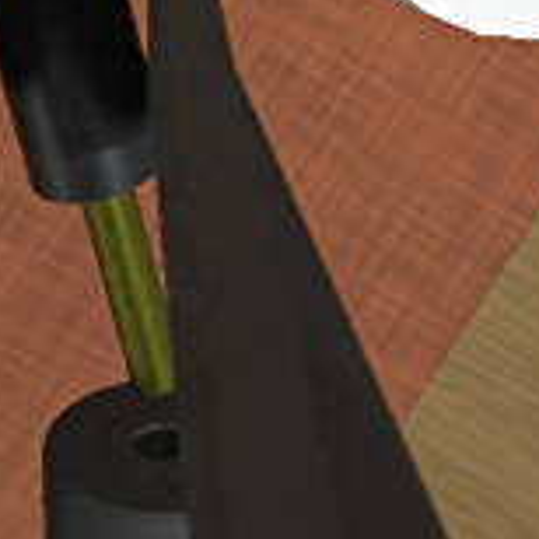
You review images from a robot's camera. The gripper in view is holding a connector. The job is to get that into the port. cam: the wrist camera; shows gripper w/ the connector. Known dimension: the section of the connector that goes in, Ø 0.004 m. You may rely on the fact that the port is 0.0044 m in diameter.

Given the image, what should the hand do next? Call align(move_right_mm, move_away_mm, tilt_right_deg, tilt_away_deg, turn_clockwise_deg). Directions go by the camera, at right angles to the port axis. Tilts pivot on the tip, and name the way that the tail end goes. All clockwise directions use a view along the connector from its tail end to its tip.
align(0.1, -1.1, 14, 1, 0)
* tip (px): (160, 385)
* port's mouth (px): (161, 442)
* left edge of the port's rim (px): (130, 442)
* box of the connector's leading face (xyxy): [141, 373, 179, 397]
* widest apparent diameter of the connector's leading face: 39 px
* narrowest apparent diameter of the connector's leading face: 21 px
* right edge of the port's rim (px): (192, 443)
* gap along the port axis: 4.0 mm
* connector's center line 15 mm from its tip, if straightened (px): (161, 196)
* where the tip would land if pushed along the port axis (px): (160, 433)
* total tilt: 14°
